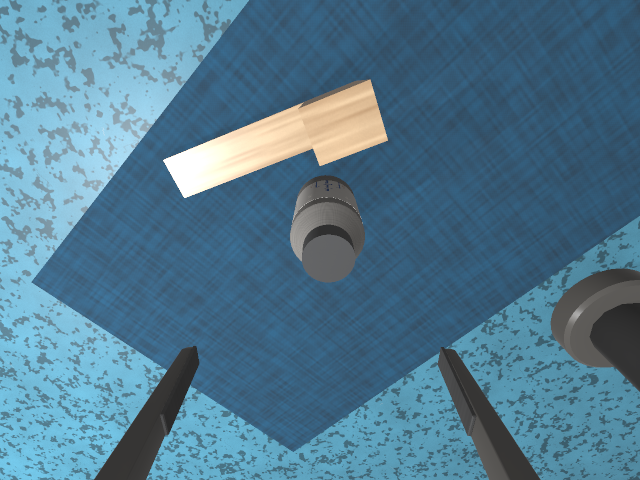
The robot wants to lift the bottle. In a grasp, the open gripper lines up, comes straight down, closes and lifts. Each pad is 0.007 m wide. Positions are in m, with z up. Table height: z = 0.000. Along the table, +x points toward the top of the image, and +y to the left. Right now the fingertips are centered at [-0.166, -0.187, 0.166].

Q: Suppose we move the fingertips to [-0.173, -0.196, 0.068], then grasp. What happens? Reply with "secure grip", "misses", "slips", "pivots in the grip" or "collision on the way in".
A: secure grip

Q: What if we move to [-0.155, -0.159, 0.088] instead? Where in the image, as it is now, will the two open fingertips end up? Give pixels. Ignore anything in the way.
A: [188, 228] and [339, 229]

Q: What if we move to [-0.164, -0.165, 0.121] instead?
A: [178, 277] and [355, 277]

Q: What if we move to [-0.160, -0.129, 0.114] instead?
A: [104, 260] and [275, 261]

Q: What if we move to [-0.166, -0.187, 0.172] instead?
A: [192, 367] and [444, 368]

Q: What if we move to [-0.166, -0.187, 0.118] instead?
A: [232, 278] and [405, 279]

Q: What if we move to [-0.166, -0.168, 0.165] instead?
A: [141, 351] and [379, 352]
